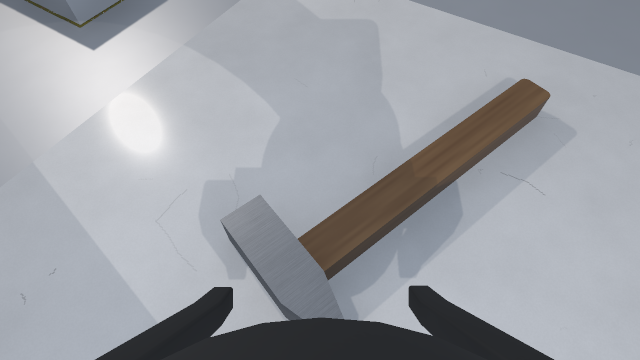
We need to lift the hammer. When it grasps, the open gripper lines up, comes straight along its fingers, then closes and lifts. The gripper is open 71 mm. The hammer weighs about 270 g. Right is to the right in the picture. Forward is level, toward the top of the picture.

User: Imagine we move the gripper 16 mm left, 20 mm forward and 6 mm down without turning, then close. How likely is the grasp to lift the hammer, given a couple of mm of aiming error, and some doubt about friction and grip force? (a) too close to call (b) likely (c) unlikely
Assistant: a

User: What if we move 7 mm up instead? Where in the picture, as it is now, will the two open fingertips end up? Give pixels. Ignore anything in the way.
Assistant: (229, 293) and (411, 291)

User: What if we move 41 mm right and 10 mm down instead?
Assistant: (332, 305) and (499, 303)

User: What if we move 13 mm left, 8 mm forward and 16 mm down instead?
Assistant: (212, 290) and (370, 288)

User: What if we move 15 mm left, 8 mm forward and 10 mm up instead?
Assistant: (193, 269) and (373, 268)
